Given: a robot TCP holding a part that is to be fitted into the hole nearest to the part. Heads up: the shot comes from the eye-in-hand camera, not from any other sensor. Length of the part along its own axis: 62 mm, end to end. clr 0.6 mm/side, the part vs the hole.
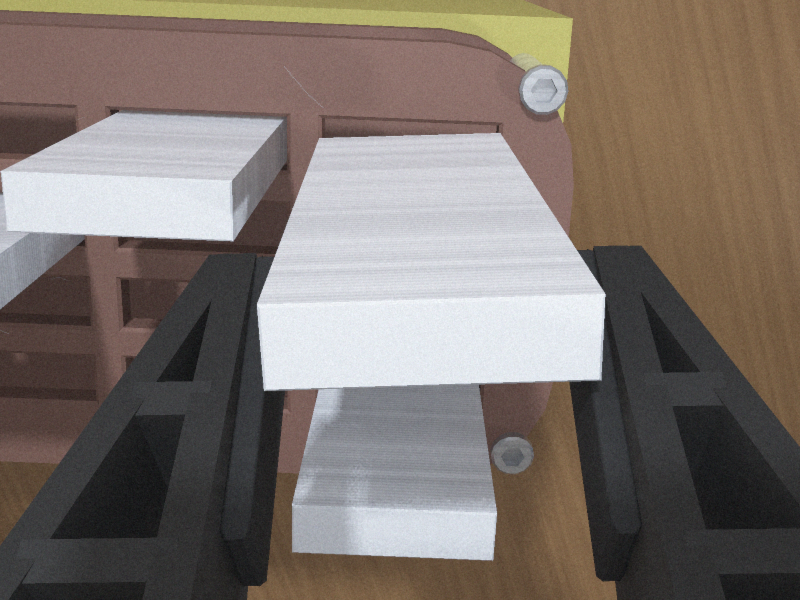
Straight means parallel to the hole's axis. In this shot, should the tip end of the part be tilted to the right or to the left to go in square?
It should be tilted to the right.
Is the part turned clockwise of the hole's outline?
No.
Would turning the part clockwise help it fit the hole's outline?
Yes.
